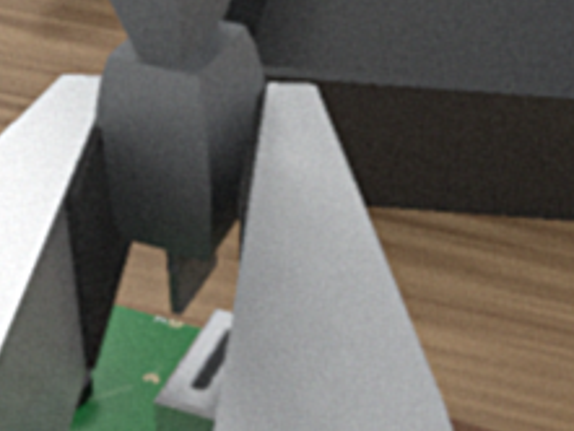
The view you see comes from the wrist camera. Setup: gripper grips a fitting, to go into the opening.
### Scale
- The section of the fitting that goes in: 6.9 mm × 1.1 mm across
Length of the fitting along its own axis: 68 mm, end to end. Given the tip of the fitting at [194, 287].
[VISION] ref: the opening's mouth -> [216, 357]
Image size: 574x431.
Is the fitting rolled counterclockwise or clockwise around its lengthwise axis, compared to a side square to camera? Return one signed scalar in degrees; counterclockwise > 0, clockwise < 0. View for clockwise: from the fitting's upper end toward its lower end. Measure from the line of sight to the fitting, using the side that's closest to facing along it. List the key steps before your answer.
Across its lower end, its midline runs from [188, 286] to [200, 289]
Square to the camera, that would run from [188, 288] to [201, 287]
So it's rolled about 29° clockwise
So: -29

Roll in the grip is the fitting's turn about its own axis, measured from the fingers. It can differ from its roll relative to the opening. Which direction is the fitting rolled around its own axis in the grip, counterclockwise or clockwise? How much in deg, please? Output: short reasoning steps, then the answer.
Across its lower end, its midline runs from [188, 286] to [200, 289]
Square in the fingers, that would run from [188, 287] to [201, 287]
So it's rolled about 19° clockwise
So: 19° clockwise

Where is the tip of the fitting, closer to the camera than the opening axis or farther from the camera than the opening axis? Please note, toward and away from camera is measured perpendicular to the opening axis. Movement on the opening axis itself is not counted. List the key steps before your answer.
Lower end at [194, 287], opening at [216, 357]
Gap along the axis ≈ 5.4 mm
Pushed straight in, it lands at [197, 336]
Its miss has a component of 23.2 px farther from the camera
Scale that way ≈ 8.57 px/mm
Offset = 23.2 / 8.57 = 2.7 mm
So: farther
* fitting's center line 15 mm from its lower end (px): [184, 138]
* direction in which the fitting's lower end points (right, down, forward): [-0.06, 0.84, 0.55]
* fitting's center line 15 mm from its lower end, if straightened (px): [187, 135]
